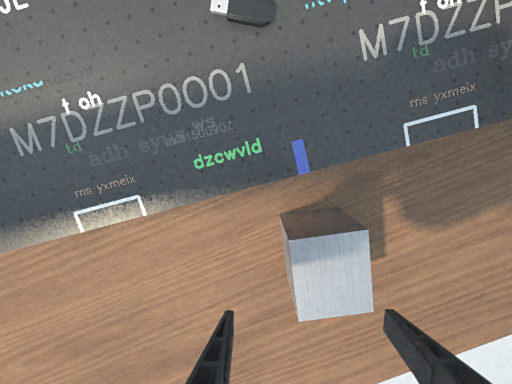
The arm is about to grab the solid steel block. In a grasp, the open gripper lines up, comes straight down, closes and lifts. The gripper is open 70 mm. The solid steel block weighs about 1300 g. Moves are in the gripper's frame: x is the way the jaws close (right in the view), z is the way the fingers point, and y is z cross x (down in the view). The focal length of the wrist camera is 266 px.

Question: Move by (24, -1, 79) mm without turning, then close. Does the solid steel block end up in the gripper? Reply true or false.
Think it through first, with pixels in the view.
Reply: Open fingertips: (272, 249) and (365, 249)
Their height above the table: 23 mm
Way in: clear.
The fingers overlap it by 35 mm from their tips.
Width at the pads: 50 mm
Once gripped, the pads press on it about 10° from head-on.
Weight: about 1300 g
Center of mass: (320, 257), 4 mm horizontally from the middle of where it's gripped
The pads can hold that.
Answer: true
